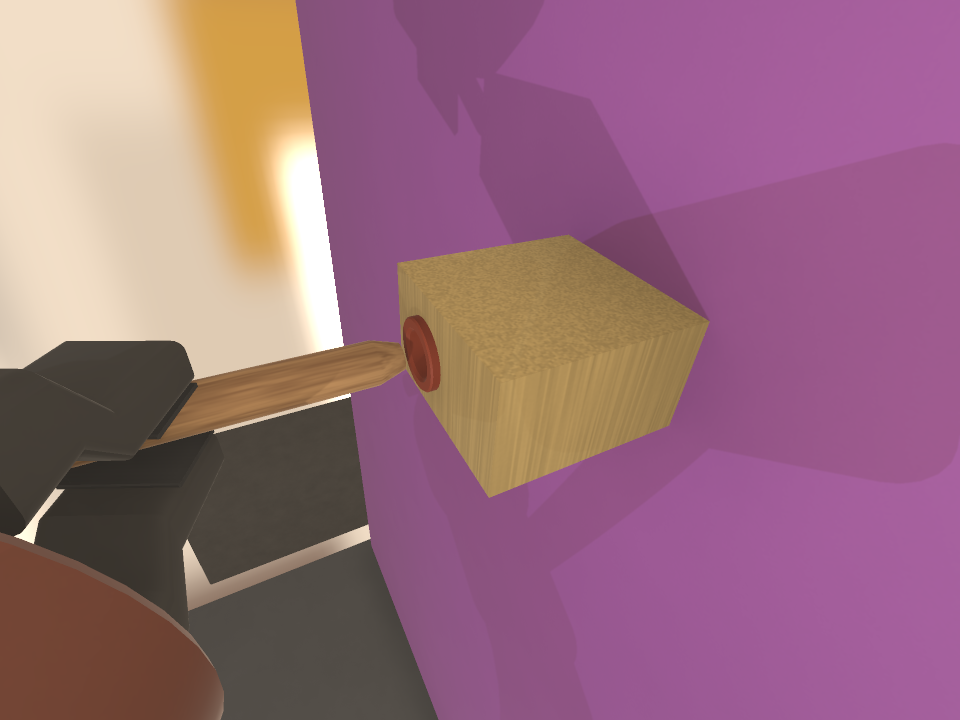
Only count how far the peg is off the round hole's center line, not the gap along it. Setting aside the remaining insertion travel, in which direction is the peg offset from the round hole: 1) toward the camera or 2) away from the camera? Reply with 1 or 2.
2
